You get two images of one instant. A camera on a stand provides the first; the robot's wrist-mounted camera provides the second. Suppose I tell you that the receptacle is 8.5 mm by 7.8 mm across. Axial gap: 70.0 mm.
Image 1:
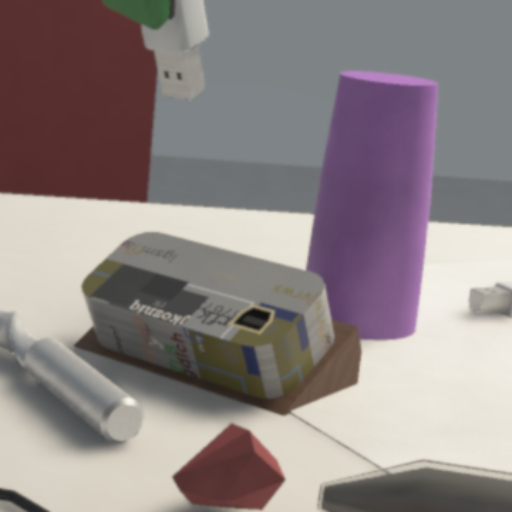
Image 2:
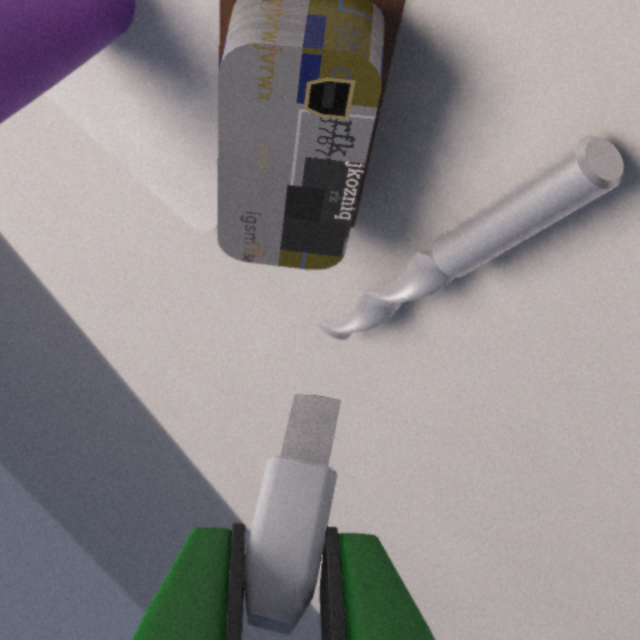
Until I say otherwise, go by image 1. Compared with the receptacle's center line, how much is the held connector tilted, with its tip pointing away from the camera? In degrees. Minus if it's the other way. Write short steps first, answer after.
If it were straight, the held connector would be seen about 62° from end-on
It's seen about 67° from end-on
Its tail end leans 67 - 62 = 5° away from the camera, so its tip points towards the camera
=> -5
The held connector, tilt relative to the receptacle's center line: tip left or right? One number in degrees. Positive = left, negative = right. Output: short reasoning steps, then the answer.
Tip at (186, 92)
10 mm back along its center line: (178, 51)
If it were straight, that would be at (177, 53)
The difference has a component of 2.2 px right
At about 4.45 px/mm, that's 2.2 / 4.45 = 0.5 mm
Its tail end leans asin(0.5 / 10) = 3° that way, so its tip points left
=> 3
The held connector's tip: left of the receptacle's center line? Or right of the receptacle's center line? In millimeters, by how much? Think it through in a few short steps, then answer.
Tip at (186, 92), receptacle at (254, 318)
Gap along the axis ≈ 70.0 mm
Pushed straight in, it lands at (242, 325)
Its miss has a component of 13.1 px left
Scale that way ≈ 3.83 px/mm
Offset = 13.1 / 3.83 = 3.4 mm
=> Left, 3.4 mm
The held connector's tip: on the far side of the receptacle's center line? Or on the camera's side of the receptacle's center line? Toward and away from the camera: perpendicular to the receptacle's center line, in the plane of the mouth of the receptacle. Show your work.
Image 1: tip at (186, 92), receptacle at (254, 318)
Image 2: tip at (316, 406), receptacle at (328, 98)
Let g be the gap along the axis, d the offset away from image 1's camera, and s the offset to the right in image 1
s ≈ -3.4 mm
In image 1 it looks 54.0 mm out along the axis: 0.79 g + 0.62 d = 54.0
In image 2 it looks 3.5 mm across the axis (right is positive): -0.76 d - 0.65 s = 3.5
Solving: g = 69.7 mm, d = -1.7 mm
=> Camera's side
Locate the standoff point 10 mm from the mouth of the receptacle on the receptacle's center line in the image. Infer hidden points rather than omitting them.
(247, 288)
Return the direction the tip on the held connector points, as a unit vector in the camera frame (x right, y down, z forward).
[0.15, 0.82, 0.55]
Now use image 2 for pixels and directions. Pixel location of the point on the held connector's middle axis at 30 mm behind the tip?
(276, 591)
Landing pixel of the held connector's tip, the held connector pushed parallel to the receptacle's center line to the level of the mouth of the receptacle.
(345, 105)
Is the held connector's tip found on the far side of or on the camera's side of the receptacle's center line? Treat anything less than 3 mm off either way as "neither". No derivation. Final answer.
neither
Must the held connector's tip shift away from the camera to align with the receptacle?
No
